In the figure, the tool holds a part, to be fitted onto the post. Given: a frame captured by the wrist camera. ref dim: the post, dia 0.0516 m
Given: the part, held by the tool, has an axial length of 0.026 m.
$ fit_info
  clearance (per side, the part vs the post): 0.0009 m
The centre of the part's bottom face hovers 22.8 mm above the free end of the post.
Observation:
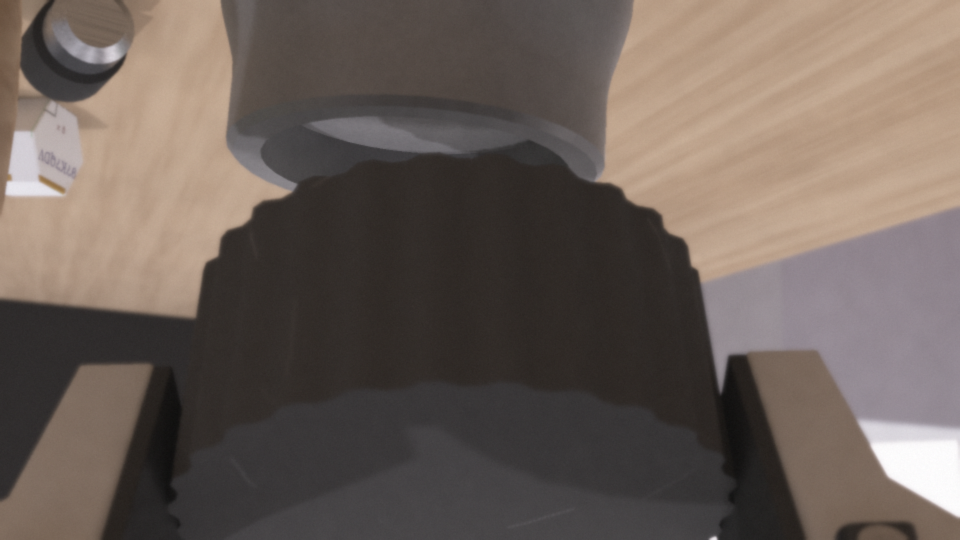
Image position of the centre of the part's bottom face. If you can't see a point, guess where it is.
(451, 318)
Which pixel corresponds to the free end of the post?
(416, 169)
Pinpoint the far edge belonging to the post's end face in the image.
(416, 213)
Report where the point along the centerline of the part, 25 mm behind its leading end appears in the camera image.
(454, 513)
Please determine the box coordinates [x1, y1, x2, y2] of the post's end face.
[233, 106, 596, 214]
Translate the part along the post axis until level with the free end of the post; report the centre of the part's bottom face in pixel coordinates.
(462, 136)
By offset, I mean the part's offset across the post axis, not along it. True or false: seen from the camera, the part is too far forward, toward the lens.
True
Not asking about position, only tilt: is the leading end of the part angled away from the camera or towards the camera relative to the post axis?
away
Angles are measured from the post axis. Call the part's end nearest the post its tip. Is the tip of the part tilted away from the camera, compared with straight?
Yes
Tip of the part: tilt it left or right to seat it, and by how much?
Right by 3°
